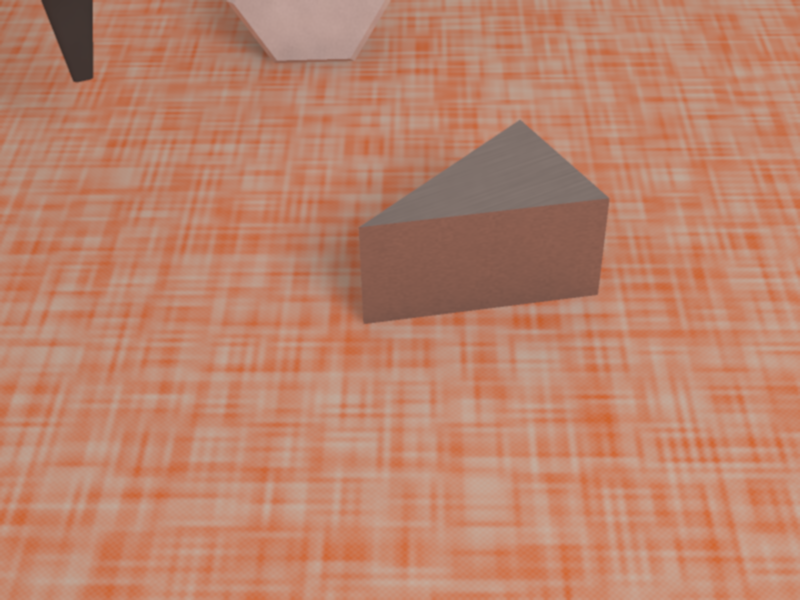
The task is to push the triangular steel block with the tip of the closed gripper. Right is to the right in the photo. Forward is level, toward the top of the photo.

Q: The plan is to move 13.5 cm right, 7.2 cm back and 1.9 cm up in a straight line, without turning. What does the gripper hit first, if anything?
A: Nothing
